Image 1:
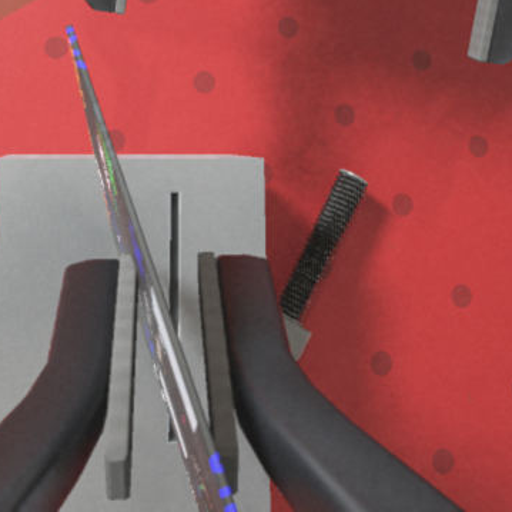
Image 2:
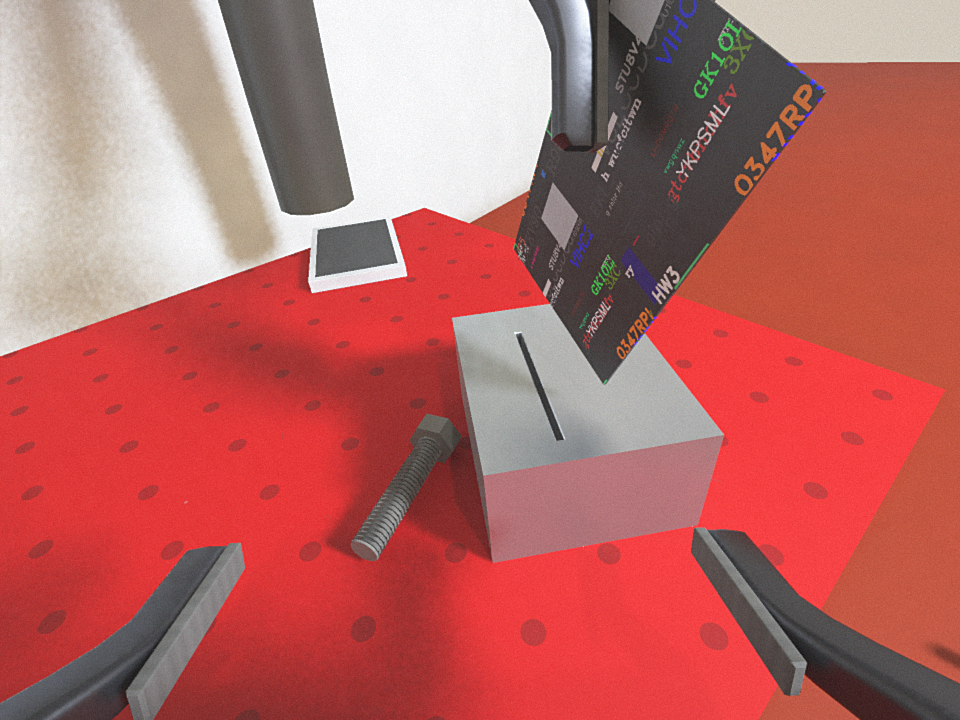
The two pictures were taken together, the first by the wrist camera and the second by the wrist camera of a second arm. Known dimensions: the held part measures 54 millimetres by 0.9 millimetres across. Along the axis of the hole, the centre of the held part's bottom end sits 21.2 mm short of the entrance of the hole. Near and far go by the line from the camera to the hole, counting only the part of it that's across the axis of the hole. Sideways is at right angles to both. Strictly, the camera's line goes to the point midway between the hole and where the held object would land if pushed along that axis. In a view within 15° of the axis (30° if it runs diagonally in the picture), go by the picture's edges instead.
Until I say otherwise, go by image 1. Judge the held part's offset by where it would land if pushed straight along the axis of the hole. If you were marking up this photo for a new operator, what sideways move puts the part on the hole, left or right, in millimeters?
Right, 8.5 mm
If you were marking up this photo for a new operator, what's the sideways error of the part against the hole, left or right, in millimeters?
Left, 8.5 mm
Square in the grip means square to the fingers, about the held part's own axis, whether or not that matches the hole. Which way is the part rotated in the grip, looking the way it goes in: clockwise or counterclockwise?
counterclockwise
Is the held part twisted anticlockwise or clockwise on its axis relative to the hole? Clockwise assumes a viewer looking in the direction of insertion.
Anticlockwise
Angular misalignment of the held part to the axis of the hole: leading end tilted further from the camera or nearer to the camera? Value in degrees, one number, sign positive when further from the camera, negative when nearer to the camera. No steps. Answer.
+26
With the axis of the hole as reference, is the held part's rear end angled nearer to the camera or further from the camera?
Nearer
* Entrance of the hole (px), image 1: (174, 313)
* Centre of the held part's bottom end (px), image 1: (154, 361)
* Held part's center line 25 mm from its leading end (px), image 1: (151, 338)
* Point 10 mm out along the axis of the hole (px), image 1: (181, 324)
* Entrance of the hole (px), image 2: (536, 378)
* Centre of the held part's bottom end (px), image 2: (556, 311)
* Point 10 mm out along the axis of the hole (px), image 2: (535, 353)
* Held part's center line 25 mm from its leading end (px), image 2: (581, 255)
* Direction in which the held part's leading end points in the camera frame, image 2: [-0.14, 0.51, 0.85]
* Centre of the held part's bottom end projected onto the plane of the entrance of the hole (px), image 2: (555, 367)
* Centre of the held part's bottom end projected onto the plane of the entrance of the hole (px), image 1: (142, 333)
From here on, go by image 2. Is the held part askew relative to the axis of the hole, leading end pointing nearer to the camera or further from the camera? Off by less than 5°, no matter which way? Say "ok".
Further
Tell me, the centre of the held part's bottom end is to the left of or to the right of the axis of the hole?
Right
